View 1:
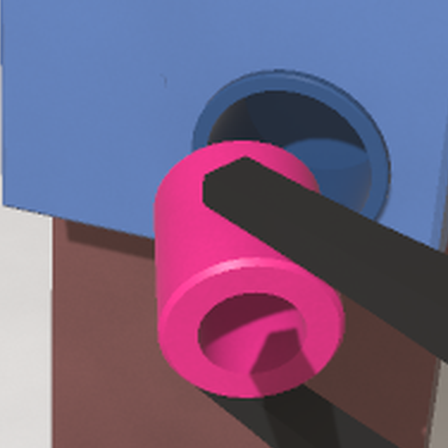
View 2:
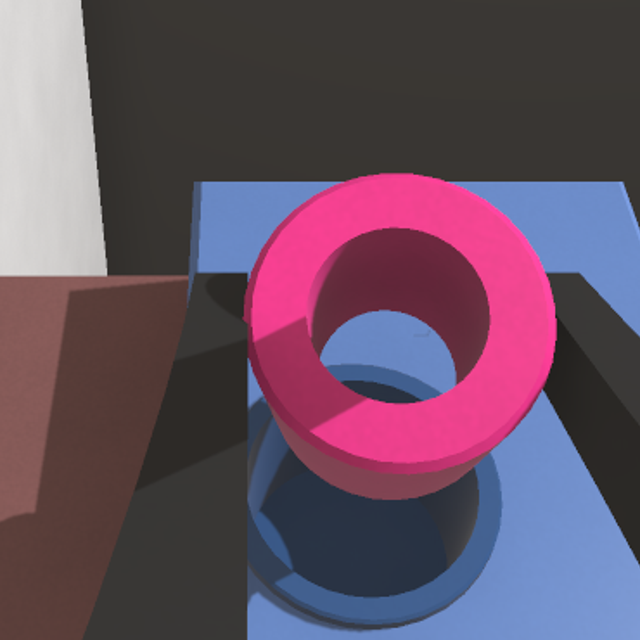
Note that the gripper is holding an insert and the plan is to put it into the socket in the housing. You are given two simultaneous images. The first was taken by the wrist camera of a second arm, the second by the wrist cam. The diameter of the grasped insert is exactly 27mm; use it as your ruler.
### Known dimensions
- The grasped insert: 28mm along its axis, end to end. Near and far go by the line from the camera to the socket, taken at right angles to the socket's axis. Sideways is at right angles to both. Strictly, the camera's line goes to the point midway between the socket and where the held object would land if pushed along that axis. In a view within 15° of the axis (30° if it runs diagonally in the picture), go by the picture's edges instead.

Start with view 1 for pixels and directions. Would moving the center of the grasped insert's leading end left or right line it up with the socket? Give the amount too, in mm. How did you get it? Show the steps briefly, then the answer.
Leading end at (237, 208), socket at (287, 166)
Gap along the axis ≈ 17.8 mm
Pushed straight in, it lands at (265, 154)
Its miss has a component of 24.8 px left
Scale that way ≈ 5.87 px/mm
Offset = 24.8 / 5.87 = 4.2 mm
Final answer: Right, 4.2 mm
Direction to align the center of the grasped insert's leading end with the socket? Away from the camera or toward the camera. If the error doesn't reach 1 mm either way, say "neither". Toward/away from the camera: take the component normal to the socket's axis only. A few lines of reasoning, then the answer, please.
View 1: leading end at (237, 208), socket at (287, 166)
View 2: leading end at (386, 377), socket at (361, 480)
Let g be the gap along the axis, d the offset away from view 1's camera, and s the offset to the right in view 1
s ≈ -4.2 mm
In view 1 it looks 9.6 mm out along the axis: 0.55 g + 0.84 d + 0.01 s = 9.6
In view 2 it looks 0.4 mm across the axis (right is positive): -1.0 d - 0.08 s = 0.4
Solving: g = 17.6 mm, d = -0.1 mm
Final answer: neither
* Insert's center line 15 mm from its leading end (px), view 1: (244, 272)
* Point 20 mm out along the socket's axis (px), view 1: (257, 228)
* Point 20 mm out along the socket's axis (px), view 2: (378, 397)
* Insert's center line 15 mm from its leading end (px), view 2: (391, 347)
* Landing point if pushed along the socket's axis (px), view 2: (370, 451)
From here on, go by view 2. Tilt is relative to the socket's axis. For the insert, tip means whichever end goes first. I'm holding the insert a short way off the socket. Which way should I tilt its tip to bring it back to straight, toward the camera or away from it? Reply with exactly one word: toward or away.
toward
